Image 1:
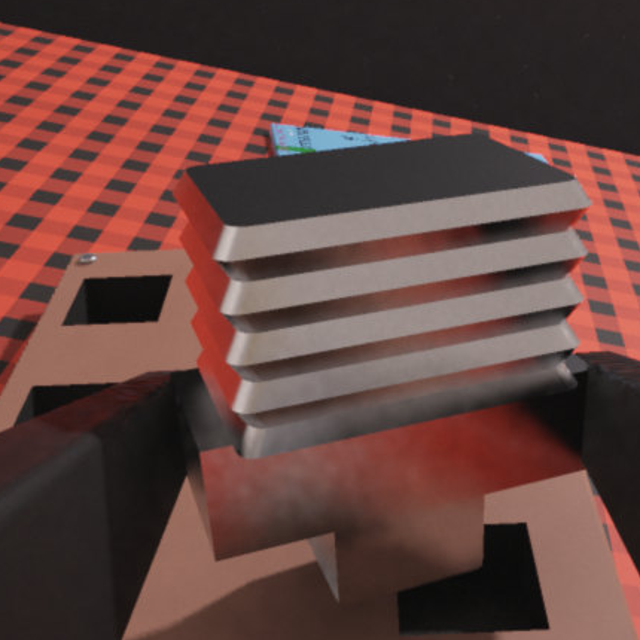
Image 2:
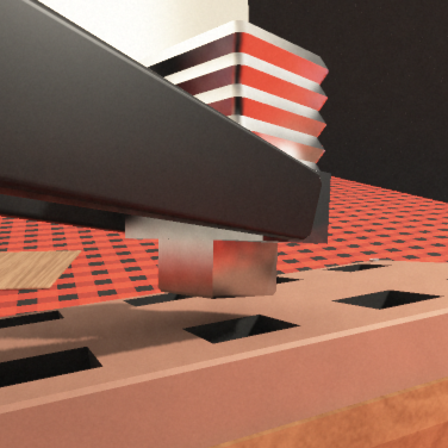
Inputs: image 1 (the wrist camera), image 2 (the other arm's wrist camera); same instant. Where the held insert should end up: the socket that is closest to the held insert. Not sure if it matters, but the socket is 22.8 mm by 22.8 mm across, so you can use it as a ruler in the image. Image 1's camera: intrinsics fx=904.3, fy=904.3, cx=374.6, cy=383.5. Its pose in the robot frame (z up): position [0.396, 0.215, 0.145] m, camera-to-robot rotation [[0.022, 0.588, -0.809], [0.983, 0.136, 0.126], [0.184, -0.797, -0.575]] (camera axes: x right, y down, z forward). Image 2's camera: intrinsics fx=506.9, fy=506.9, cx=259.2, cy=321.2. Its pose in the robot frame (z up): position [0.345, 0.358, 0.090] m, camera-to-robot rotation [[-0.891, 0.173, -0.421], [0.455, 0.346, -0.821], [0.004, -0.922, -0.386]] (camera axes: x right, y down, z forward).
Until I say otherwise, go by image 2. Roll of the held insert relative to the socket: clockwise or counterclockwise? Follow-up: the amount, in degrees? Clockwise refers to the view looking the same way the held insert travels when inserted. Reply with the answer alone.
counterclockwise, 19°
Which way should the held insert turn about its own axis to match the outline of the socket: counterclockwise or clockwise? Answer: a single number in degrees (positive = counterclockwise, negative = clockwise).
-19
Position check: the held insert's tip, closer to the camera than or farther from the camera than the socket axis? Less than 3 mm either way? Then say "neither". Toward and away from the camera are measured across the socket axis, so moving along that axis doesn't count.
farther
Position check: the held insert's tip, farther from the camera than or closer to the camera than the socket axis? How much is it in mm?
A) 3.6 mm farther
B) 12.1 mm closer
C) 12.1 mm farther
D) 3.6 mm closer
C
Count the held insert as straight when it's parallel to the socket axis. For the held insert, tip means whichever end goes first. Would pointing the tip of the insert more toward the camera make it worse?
Yes
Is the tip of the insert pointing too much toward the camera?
Yes
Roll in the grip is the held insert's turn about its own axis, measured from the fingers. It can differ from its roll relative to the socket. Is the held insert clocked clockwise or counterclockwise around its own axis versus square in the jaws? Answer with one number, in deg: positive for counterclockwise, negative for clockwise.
+19
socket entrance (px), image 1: [466, 575]
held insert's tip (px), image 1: [385, 545]
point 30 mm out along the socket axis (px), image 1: [472, 430]
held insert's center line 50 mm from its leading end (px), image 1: [374, 239]
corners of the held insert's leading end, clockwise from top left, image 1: [300, 523], [421, 494], [477, 569], [341, 607]
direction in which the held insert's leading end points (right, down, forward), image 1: [0.03, 0.88, 0.47]
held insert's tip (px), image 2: [217, 293]
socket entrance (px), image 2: [239, 327]
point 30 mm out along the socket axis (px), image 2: [225, 204]
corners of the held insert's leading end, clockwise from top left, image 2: [161, 291], [220, 289], [273, 295], [212, 298]
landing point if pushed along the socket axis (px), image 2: [220, 320]
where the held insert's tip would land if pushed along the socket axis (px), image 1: [386, 578]
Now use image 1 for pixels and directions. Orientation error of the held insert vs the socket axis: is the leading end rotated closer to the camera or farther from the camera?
closer
